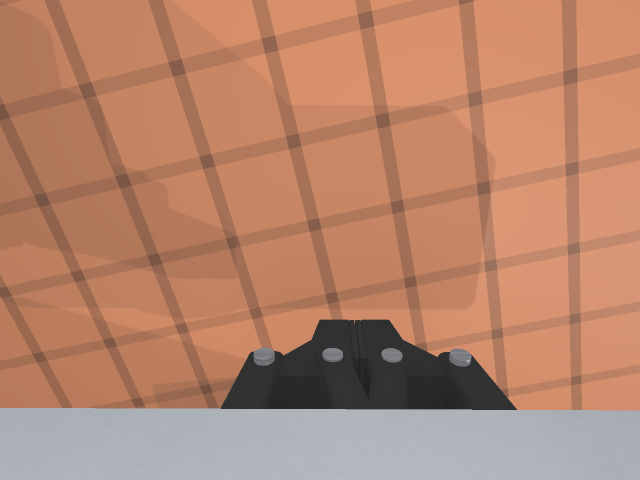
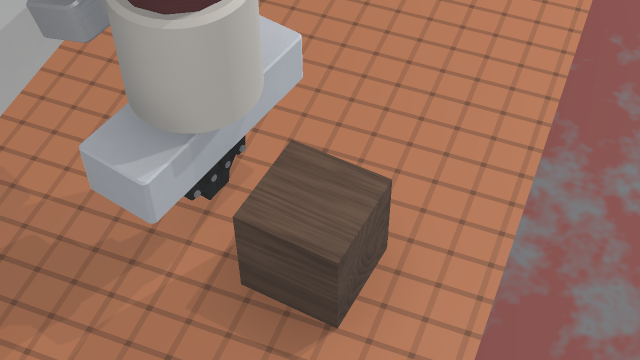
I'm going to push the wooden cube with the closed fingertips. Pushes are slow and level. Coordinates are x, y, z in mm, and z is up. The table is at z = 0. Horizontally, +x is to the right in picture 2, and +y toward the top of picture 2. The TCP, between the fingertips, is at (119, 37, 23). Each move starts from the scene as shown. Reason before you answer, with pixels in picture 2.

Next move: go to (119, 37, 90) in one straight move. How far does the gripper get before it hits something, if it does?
Path of the gripper's tip: (210, 185) to (198, 107)
Height above the table: 23 mm to 90 mm
Nothing is in the way.
Answer: All the way

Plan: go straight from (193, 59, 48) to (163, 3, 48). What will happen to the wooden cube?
Center of mass: (314, 233)
Path: (331, 129) to (278, 201)
Looking along the push, its line passes 23 mm right of the center of mass.
Pushing on the right turns it counterclockwise.
Answer: It slides, and turns counterclockwise by about 45° (seen from above).

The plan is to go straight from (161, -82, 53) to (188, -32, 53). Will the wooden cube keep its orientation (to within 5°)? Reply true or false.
Center of mass: (314, 233)
Path: (269, 326) to (323, 246)
Looking along the push, its line passes 16 mm right of the center of mass.
Pushing on the right turns it counterclockwise.
Answer: false

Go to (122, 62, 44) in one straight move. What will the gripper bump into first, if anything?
Path of the gripper's tip: (210, 185) to (214, 130)
Height above the table: 23 mm to 44 mm
Nothing is in the way.
Answer: Nothing
